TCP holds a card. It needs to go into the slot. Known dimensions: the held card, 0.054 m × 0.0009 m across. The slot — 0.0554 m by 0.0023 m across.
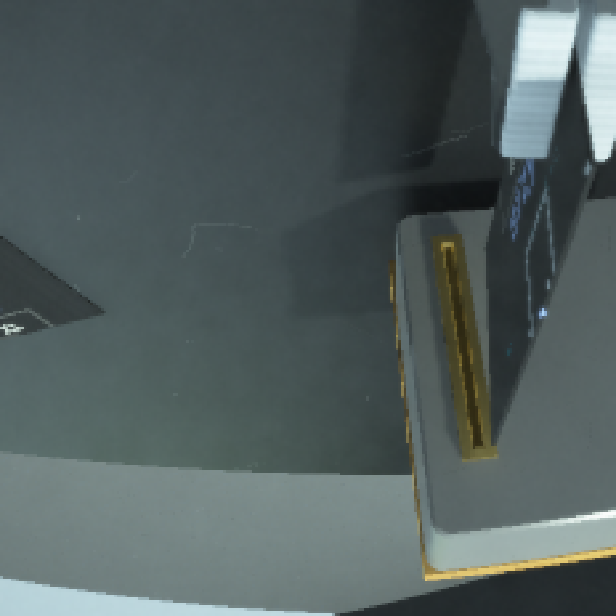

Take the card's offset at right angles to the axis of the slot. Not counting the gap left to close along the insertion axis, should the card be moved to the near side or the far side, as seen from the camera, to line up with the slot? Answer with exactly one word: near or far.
far
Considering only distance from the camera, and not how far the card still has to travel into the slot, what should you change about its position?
Move it farther from the camera
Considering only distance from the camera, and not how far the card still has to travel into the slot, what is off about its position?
It is too close to the camera
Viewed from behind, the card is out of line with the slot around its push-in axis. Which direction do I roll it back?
Counterclockwise
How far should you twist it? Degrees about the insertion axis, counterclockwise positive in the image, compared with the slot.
+8.0
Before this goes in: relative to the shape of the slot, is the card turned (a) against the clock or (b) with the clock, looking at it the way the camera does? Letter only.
b
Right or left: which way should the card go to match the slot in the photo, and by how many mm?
Left, 6.4 mm
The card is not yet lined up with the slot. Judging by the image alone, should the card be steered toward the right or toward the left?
Toward the left
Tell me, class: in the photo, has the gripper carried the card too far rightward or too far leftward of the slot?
It has carried it too far rightward.
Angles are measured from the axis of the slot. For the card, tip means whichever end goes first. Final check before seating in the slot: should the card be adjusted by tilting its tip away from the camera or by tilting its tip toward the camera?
It should be adjusted by tilting its tip 7.8° away from the camera.
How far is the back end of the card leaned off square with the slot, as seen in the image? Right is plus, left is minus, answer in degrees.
2.7°
